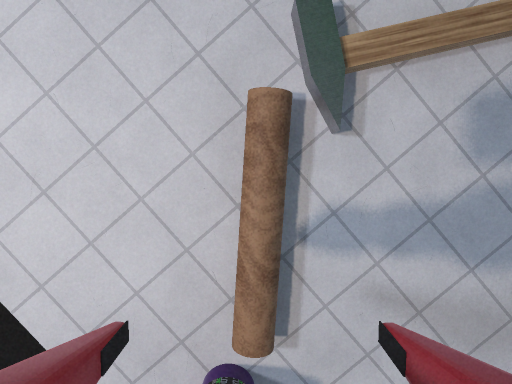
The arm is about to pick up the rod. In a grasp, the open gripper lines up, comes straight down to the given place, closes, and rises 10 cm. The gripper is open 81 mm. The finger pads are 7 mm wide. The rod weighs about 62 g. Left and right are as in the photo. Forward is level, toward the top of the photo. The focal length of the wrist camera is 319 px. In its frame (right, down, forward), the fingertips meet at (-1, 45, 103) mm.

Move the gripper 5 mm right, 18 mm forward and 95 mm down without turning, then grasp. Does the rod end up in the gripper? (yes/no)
no

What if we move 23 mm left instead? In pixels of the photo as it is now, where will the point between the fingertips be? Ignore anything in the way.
(184, 331)

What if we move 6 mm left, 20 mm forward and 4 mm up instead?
(234, 273)

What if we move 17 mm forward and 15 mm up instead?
(253, 299)

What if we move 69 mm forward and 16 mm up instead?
(253, 106)

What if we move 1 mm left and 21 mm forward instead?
(249, 267)

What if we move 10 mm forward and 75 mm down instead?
(254, 244)
